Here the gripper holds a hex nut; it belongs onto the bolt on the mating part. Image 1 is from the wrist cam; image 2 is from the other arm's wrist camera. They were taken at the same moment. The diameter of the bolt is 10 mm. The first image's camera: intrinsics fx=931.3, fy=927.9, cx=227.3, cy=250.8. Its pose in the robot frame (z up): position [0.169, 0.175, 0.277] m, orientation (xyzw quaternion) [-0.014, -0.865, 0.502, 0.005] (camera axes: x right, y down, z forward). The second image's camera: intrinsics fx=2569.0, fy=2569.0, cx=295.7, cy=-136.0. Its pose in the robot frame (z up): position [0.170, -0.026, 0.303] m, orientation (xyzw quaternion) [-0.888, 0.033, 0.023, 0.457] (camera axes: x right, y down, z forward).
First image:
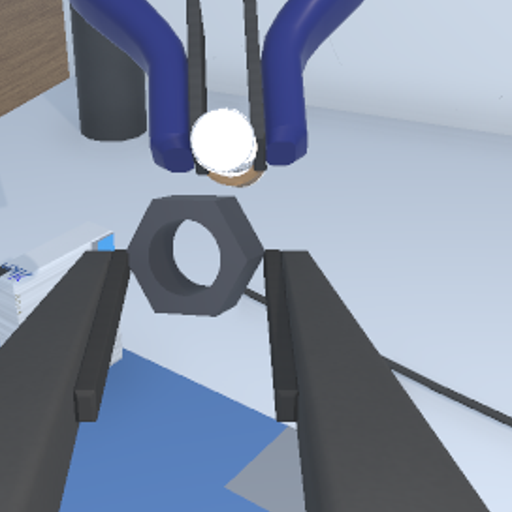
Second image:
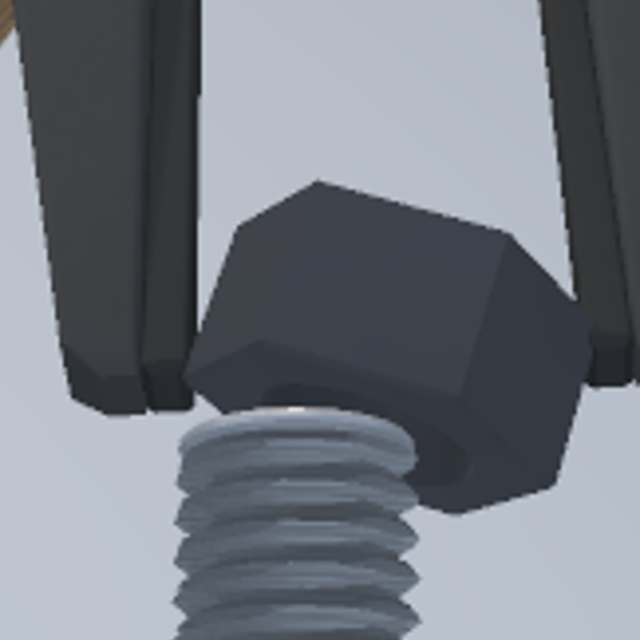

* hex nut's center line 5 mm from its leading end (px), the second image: [394, 340]
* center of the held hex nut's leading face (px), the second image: [363, 436]
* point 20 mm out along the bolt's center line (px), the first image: [215, 131]
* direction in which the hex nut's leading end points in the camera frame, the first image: [0.34, -0.13, 0.93]
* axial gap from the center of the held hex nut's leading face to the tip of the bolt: 4.7 mm
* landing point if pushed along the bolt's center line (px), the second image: [365, 535]
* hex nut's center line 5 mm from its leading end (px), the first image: [193, 254]
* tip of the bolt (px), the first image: [222, 140]

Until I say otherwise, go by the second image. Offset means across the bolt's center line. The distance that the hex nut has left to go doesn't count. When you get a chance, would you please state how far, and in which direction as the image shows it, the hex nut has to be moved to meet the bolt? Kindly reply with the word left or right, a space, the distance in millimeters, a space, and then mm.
left 3.0 mm
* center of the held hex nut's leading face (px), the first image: [206, 249]

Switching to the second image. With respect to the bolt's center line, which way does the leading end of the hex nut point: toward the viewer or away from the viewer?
toward
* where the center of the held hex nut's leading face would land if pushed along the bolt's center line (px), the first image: [208, 247]

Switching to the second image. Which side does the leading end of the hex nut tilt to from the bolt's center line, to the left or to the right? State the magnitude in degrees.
18 deg left

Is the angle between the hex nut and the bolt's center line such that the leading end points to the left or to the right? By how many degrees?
18 deg left

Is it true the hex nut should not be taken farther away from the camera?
Yes
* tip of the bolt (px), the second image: [296, 439]

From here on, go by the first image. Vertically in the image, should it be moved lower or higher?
Higher

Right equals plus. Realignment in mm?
2.1 mm

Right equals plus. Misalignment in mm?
-2.1 mm
